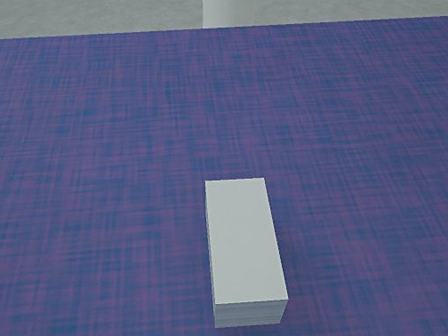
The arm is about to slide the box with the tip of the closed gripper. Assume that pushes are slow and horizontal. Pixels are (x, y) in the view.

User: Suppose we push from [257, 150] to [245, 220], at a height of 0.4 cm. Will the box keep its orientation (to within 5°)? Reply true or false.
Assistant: true

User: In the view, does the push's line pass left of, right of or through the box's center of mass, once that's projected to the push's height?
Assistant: Through it

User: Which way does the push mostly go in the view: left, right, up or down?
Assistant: down
